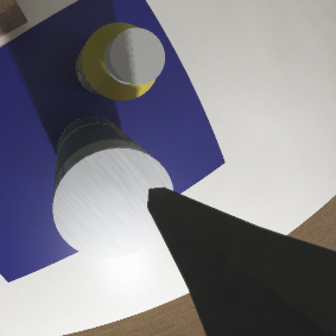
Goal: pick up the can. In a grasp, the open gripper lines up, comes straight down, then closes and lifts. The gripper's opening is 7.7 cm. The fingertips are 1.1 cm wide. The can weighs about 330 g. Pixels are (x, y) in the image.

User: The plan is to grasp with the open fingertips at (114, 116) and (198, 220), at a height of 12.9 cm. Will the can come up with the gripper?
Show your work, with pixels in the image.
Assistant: Way in: clear.
Between the pads: nothing. They close 0.7 cm short of it.
Answer: No.
